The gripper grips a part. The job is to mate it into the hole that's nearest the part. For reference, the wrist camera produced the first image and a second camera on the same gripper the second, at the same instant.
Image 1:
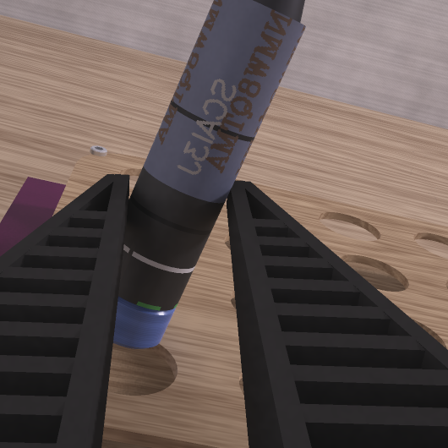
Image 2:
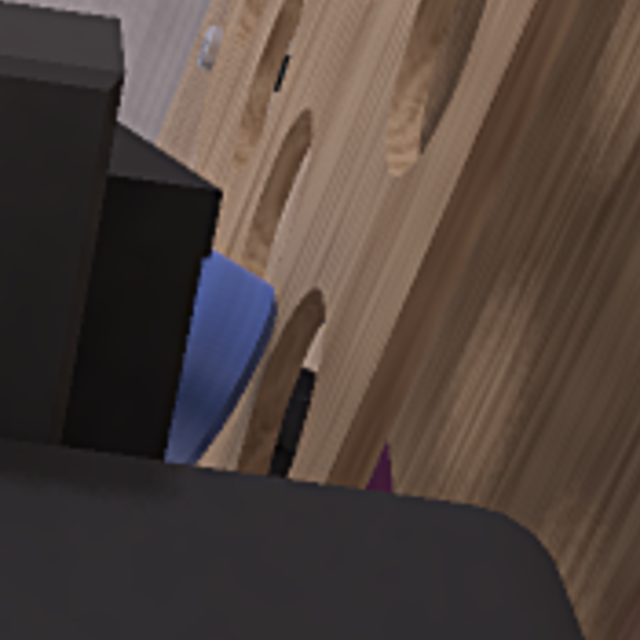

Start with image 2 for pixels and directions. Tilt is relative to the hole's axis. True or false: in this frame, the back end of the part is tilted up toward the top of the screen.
True

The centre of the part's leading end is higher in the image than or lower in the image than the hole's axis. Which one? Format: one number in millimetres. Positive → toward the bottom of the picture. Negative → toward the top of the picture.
-2

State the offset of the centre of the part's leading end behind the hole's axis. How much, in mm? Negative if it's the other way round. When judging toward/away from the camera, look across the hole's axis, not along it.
7
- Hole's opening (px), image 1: (123, 360)
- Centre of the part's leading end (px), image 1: (120, 327)
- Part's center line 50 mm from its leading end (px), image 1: (221, 98)
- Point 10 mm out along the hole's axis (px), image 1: (134, 317)
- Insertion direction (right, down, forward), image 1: [-0.24, 0.90, 0.37]
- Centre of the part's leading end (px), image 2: (229, 386)
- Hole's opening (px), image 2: (274, 425)
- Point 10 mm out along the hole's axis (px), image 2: (149, 381)
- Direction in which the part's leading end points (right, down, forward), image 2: [0.86, 0.51, -0.05]
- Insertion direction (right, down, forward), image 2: [0.94, 0.33, -0.01]
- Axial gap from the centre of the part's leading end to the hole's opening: 3 mm
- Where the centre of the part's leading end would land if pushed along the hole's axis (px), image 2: (265, 398)
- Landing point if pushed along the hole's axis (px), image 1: (117, 340)
